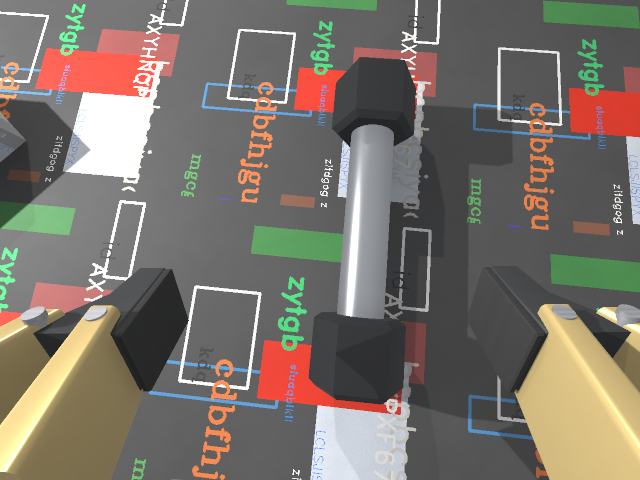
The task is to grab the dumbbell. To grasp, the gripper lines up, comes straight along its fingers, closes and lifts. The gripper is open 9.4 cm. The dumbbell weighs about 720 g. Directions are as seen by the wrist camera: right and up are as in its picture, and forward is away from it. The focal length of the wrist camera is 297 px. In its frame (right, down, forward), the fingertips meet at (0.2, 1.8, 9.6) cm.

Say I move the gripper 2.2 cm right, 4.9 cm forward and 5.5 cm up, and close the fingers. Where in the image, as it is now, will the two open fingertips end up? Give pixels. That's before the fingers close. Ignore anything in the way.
(272, 164) and (466, 162)

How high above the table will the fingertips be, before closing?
4.2 cm

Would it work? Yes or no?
No

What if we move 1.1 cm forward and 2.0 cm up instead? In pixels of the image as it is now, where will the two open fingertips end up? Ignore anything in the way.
(195, 233) and (457, 231)

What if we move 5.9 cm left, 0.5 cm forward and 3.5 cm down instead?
(18, 393) and (291, 393)

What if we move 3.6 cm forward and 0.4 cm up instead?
(219, 272) and (430, 270)

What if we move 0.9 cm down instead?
(181, 324) and (473, 323)
